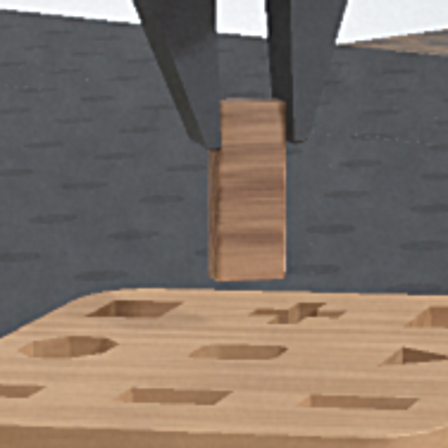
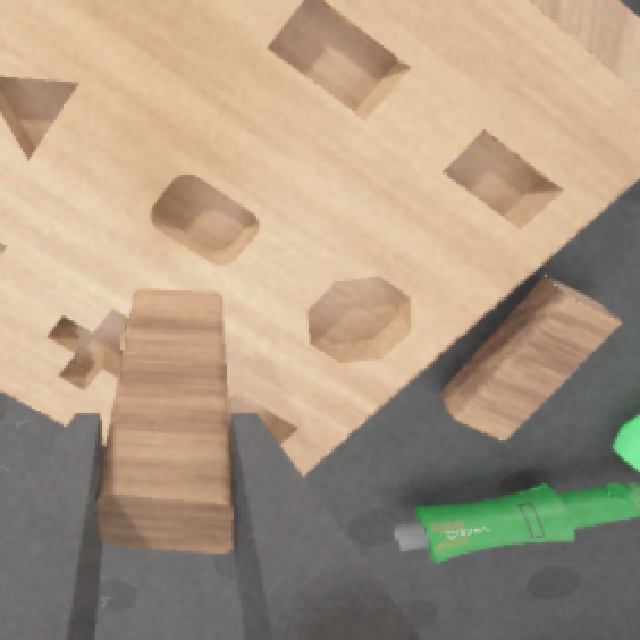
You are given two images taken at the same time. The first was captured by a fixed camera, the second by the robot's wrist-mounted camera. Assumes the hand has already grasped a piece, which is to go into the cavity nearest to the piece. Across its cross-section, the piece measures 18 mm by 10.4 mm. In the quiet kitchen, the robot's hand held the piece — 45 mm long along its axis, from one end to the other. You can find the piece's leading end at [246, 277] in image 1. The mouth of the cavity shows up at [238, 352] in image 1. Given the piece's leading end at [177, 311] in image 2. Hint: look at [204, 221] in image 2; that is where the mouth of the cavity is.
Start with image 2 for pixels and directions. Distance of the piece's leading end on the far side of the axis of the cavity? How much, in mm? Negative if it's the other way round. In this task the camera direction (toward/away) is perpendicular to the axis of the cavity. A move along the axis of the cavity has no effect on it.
11.6

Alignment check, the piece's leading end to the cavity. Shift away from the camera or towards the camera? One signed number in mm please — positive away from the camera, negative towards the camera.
-11.6

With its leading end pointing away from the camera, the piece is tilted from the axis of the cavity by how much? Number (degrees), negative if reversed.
-1.5

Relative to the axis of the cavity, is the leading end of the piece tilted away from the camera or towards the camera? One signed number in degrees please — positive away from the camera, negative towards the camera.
-1.5

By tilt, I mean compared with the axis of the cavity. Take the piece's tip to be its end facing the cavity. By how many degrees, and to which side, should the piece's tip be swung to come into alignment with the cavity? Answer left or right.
3.9 degrees, left

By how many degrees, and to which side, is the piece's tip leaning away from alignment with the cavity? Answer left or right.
3.9 degrees, right

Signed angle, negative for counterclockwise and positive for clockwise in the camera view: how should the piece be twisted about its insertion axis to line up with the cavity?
36.1°

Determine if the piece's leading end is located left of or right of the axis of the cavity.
left

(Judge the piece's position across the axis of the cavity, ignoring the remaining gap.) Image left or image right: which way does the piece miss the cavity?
Image left
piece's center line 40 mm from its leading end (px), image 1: [247, 119]
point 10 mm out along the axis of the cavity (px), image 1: [236, 312]
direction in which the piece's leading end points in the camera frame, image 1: [-0.03, 0.99, 0.15]
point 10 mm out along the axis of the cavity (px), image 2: [208, 243]
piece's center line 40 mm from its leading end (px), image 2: [166, 492]
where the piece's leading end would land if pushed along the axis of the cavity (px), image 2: [175, 269]
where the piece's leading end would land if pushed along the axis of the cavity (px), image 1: [250, 339]
